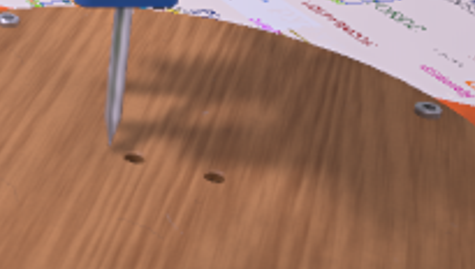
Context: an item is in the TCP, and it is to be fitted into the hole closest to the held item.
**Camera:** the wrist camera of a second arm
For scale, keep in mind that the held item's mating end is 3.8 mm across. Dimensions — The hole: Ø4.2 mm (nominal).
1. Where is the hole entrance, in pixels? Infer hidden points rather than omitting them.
(135, 156)

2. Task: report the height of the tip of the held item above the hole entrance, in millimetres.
1.9 mm

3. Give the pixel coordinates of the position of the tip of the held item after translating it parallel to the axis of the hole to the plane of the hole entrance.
(108, 153)

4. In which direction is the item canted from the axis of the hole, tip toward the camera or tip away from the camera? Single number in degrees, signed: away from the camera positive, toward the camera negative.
-31
